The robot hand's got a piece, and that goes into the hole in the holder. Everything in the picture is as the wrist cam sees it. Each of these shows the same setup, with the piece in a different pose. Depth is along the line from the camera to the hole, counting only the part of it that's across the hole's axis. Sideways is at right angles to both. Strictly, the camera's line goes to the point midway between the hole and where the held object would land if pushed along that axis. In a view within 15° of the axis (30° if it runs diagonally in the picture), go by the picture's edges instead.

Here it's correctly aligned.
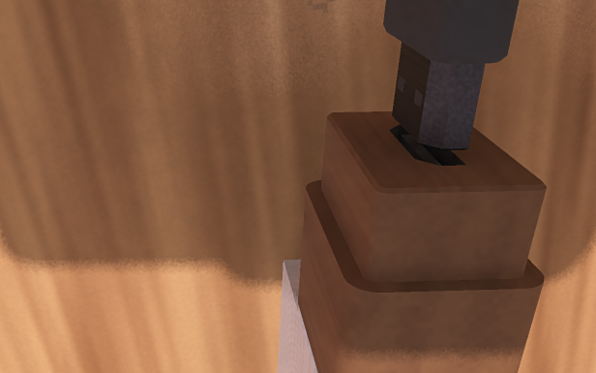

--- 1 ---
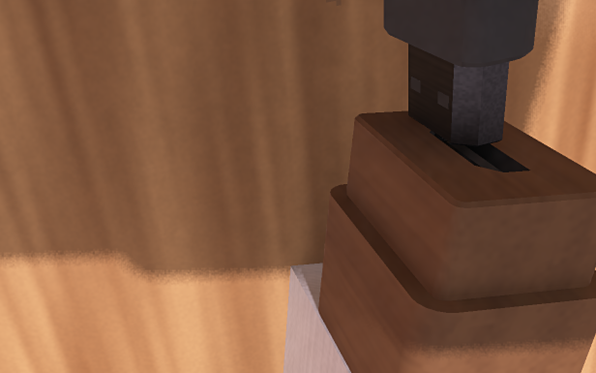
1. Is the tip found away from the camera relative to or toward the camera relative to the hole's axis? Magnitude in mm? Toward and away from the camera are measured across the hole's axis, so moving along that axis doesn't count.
Away, 4.4 mm
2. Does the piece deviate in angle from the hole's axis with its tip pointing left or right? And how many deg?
Right, 8°
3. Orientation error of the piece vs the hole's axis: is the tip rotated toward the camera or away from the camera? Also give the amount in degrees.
Away, 4°
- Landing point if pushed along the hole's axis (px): x=446, y=130

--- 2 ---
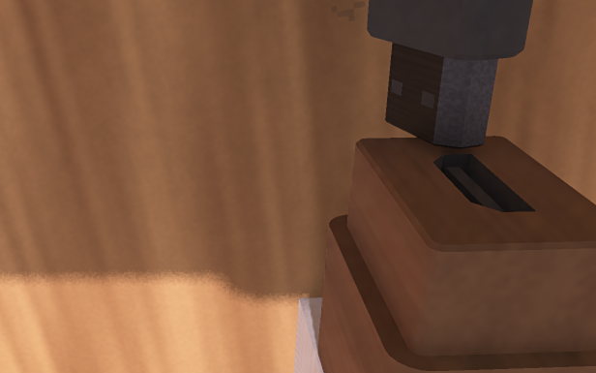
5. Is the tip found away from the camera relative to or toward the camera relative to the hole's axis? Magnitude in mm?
Away, 12.3 mm
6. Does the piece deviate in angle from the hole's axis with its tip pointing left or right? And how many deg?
Right, 2°
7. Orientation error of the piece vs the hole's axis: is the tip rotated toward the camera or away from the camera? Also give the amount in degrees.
Toward, 1°
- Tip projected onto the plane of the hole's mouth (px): x=425, y=134

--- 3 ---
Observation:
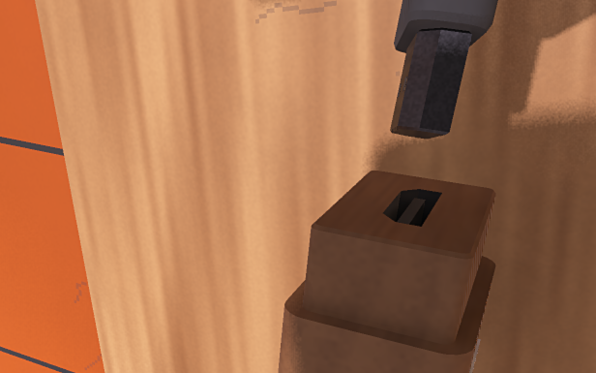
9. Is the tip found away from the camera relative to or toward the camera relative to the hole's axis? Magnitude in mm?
Toward, 7.1 mm
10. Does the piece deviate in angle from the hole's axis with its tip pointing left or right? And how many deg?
Left, 3°
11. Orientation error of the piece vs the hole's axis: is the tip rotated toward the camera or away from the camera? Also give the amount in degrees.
Toward, 14°
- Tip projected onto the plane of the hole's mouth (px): x=399, y=223

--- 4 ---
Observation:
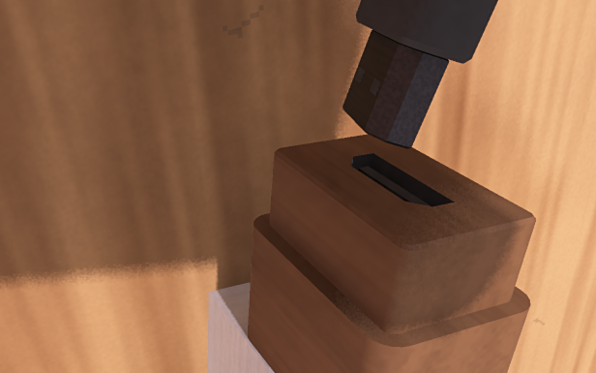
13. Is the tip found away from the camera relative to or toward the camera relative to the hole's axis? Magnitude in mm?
Away, 1.0 mm
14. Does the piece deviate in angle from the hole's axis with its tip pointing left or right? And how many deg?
Left, 13°
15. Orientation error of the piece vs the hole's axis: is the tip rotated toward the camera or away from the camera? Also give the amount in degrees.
Toward, 10°
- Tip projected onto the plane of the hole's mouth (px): x=363, y=171

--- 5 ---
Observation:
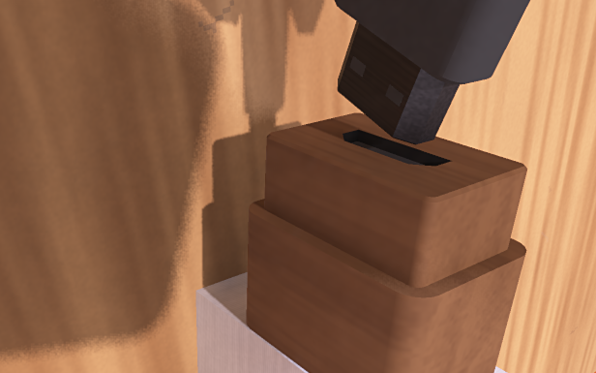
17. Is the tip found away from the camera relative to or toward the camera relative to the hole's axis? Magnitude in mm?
Away, 1.0 mm
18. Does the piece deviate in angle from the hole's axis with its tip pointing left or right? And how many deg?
Left, 13°
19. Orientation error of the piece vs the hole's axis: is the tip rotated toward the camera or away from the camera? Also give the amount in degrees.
Away, 13°
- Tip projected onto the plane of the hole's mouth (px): x=373, y=144

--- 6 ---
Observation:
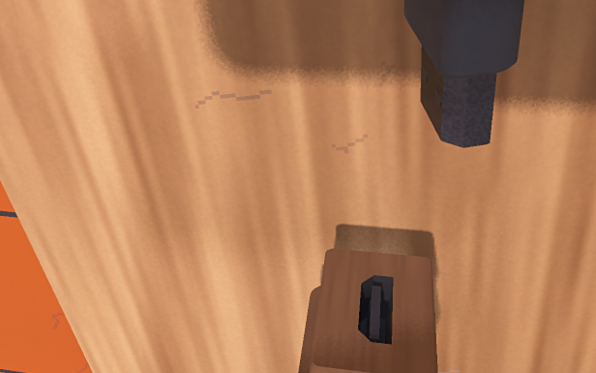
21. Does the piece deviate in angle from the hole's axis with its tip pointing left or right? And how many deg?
Right, 8°
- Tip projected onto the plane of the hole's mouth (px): x=409, y=311

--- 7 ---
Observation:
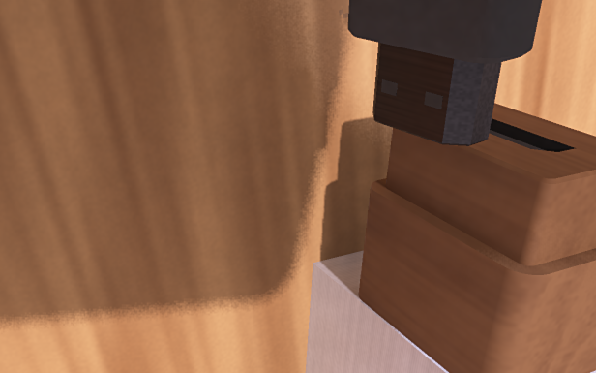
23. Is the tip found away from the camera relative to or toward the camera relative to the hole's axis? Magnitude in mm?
Toward, 11.4 mm
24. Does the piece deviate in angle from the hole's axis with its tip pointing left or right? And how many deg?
Right, 1°
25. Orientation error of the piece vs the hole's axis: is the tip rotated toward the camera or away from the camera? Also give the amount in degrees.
Away, 2°
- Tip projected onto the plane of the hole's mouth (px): x=416, y=155
